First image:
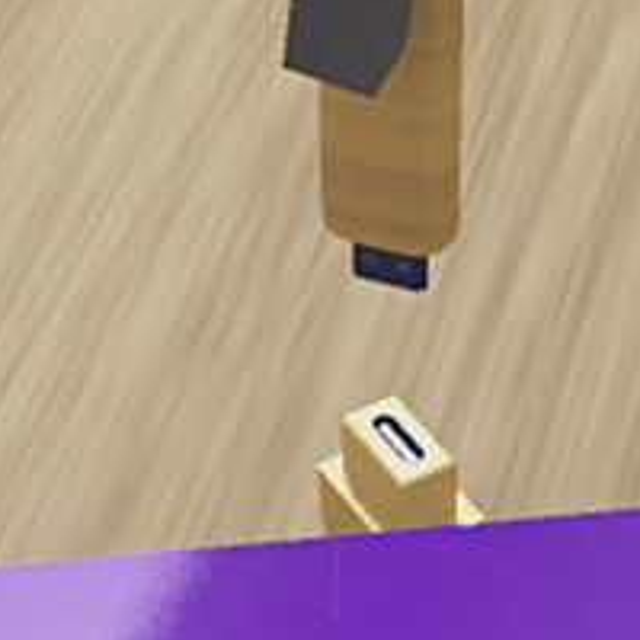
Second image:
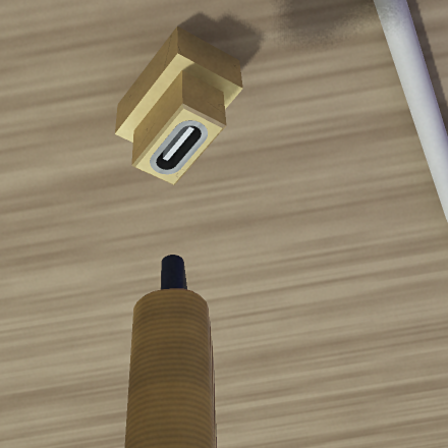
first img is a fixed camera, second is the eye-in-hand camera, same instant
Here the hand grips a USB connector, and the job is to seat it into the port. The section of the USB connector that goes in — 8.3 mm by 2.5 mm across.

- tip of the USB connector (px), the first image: (390, 279)
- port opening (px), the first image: (398, 438)
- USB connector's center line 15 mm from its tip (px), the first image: (390, 164)
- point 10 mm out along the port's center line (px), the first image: (396, 369)
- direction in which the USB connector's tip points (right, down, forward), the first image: [0.00, 0.76, 0.65]
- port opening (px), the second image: (178, 147)
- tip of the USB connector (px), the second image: (175, 278)
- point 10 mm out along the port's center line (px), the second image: (179, 200)
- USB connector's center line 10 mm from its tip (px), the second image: (174, 354)
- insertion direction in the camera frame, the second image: [-0.08, -0.59, 0.81]
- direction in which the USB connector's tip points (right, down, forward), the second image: [-0.06, -0.57, 0.82]
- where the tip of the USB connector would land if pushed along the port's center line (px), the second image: (174, 151)
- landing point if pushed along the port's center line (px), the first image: (394, 433)
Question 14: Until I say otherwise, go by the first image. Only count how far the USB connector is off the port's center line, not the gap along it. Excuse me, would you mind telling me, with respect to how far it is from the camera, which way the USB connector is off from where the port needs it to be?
Too far from the camera
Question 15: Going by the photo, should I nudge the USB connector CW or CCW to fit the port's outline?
Nudge it 38° CW.
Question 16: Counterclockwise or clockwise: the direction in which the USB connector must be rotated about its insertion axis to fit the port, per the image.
clockwise
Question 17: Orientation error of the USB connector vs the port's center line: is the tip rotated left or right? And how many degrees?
1 deg left
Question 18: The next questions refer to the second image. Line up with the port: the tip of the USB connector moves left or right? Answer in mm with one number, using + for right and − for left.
0.5
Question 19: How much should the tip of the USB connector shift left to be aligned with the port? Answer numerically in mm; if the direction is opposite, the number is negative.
-0.5
